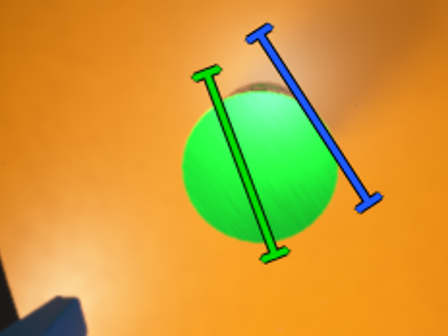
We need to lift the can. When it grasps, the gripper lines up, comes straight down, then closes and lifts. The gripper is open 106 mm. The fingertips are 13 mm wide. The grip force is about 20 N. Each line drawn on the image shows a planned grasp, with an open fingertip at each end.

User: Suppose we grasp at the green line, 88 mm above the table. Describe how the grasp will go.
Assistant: It's held firmly, and lifts cleanly.
